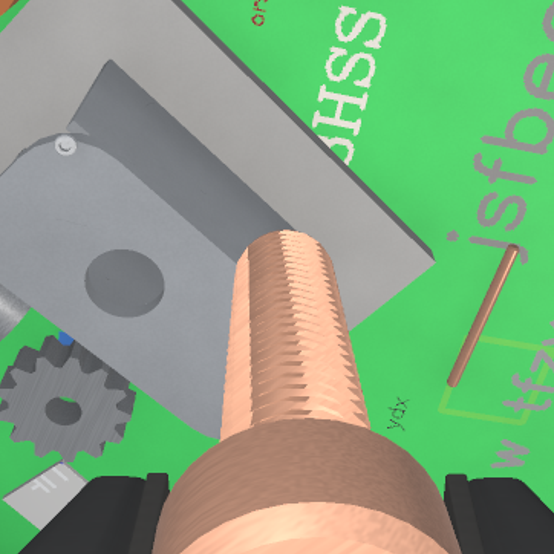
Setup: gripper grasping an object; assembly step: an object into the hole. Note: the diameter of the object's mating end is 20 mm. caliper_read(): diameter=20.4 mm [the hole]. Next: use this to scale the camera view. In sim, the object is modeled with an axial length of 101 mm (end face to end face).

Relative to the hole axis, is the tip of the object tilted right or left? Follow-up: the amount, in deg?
1° right
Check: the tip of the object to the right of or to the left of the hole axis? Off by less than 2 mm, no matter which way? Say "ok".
right
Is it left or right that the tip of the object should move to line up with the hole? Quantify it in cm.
3.49 cm left
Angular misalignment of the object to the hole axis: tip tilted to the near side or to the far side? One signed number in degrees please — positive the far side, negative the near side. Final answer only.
10
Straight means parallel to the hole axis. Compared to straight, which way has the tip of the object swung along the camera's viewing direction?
Away from the camera
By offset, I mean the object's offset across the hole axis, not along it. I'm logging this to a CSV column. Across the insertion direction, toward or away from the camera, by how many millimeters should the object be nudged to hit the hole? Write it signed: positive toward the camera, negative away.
-34.4
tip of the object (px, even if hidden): (284, 275)
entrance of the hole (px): (124, 284)
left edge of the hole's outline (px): (84, 278)
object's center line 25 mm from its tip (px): (288, 325)
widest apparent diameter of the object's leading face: 91 px
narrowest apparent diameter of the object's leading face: 85 px
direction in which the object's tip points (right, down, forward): [-0.04, -0.31, 0.95]
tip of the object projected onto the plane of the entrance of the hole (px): (282, 184)
